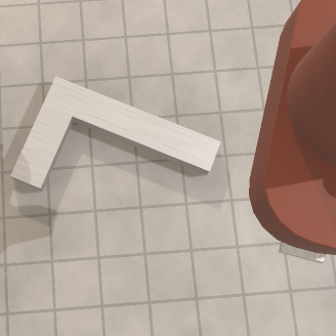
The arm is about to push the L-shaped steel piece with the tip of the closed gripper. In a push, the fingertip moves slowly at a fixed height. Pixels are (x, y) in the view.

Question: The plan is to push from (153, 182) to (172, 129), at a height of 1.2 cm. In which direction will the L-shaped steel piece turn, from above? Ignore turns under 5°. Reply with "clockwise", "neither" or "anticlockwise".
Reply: anticlockwise
